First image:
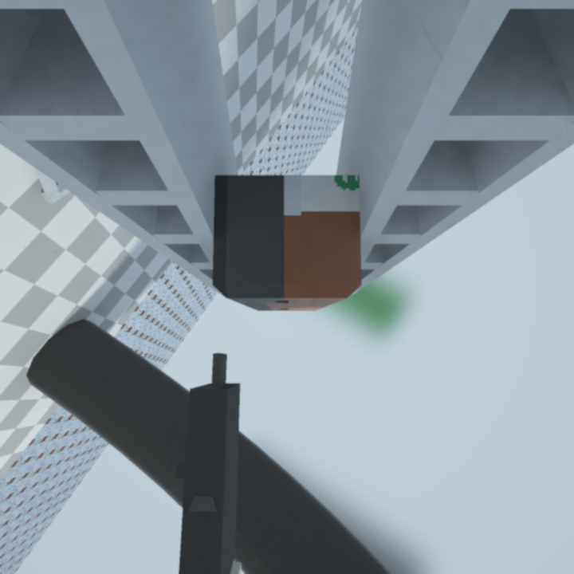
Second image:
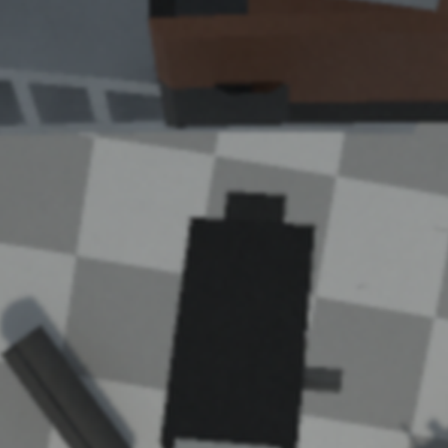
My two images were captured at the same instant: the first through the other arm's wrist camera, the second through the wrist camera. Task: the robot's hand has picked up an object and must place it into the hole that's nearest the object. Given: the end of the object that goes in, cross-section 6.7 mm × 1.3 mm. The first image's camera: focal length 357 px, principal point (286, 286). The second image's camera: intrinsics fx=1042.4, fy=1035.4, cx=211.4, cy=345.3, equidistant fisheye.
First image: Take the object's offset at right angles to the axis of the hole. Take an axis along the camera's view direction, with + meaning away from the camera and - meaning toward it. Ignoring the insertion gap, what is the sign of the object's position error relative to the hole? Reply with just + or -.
+
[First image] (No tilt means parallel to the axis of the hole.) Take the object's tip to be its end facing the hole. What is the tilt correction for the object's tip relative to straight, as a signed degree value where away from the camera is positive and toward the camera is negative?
-6°
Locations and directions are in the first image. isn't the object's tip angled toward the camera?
no
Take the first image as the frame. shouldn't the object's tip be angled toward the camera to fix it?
yes
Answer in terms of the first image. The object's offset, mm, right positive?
-9.4 mm
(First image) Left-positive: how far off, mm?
9.4 mm
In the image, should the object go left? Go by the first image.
No
